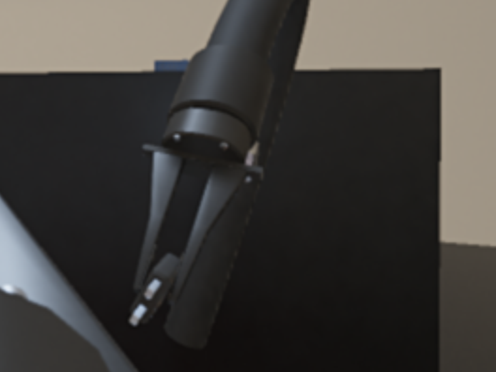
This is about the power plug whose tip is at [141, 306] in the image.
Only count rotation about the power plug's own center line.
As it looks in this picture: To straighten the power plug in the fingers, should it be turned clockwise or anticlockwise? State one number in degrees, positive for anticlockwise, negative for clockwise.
17.6

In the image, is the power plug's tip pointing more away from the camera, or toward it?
toward

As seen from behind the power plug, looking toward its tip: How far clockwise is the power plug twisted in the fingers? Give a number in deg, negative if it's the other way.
-17.6

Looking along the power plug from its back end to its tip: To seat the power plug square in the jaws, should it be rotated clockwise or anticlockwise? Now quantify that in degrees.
clockwise, 17.6°
